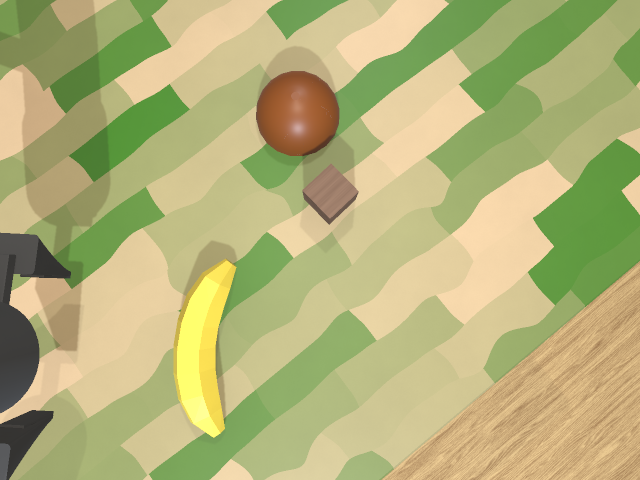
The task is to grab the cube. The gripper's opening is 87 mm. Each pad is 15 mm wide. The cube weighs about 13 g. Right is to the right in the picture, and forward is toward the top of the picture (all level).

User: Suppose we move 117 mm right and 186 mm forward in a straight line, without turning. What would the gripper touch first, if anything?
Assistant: Nothing
